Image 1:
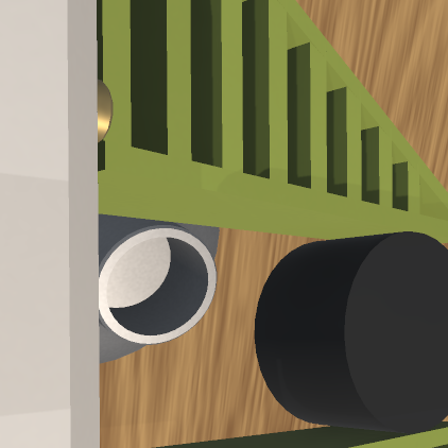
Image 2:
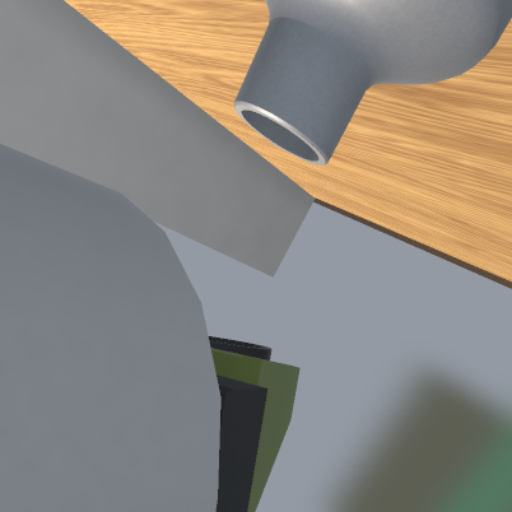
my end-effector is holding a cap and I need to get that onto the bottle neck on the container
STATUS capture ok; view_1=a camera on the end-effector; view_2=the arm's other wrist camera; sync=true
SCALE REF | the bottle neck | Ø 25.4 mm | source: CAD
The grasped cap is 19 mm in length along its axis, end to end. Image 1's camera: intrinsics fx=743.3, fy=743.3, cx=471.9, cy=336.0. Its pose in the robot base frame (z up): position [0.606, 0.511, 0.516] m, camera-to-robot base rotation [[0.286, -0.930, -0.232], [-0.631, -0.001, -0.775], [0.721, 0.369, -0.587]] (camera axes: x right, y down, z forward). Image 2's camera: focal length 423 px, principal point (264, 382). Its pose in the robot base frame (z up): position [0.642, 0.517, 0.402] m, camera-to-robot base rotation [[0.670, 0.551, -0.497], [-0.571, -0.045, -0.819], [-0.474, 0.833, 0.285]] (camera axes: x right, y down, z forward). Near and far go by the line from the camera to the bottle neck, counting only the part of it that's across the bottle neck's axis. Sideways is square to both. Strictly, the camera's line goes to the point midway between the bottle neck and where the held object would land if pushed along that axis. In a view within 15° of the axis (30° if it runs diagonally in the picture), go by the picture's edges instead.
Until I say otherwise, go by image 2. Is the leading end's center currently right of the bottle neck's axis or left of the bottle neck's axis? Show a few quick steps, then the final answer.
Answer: Leading end at (217, 339), bottle neck at (280, 136)
Gap along the axis ≈ 49.7 mm
Pushed straight on, it lands at (313, 151)
Its miss has a component of 36.2 px right
Scale that way ≈ 4.4 px/mm
Offset = 36.2 / 4.4 = 8.2 mm
Answer: right

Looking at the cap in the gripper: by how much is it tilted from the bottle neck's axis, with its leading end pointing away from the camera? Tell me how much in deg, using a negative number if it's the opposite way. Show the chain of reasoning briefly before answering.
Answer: If it were straight, the cap would be seen about 105° from end-on
It's seen about 93° from end-on
Its back end leans 105 - 93 = 12° towards the camera, so its leading end points away from the camera
Answer: 12

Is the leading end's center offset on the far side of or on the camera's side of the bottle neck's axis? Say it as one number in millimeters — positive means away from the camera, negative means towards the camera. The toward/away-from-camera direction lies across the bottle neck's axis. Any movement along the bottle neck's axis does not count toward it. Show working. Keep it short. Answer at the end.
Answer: Image 2: leading end at (217, 339), bottle neck at (280, 136)
Image 1: leading end at (328, 332), bottle neck at (159, 287)
Let g be the gap along the axis, d the offset away from image 2's camera, and s the offset to the right in image 2
s ≈ 8.2 mm
In image 2 it looks 47.8 mm out along the axis: 0.98 g + 0.19 d - 0.01 s = 47.8
In image 1 it looks 23.9 mm out along the axis: 0.54 g + 0.82 d + 0.18 s = 23.9
Solving: g = 49.9 mm, d = -5.5 mm
Answer: -5.5

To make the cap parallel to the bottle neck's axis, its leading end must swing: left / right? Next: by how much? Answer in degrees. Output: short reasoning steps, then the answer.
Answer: Leading end at (217, 339)
10 mm back along its center line: (211, 377)
If it were straight, that would be at (200, 371)
The difference has a component of 11.7 px right
At about 3.78 px/mm, that's 11.7 / 3.78 = 3.1 mm
Its back end leans asin(3.1 / 10) = 18° that way, so its leading end points left
Answer: 18 degrees right
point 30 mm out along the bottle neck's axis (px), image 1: (240, 343)
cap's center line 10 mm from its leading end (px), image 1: (374, 332)
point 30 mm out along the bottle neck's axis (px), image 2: (224, 253)
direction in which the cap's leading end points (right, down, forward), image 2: [0.16, -0.98, -0.13]
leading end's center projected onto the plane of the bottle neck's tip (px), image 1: (176, 241)
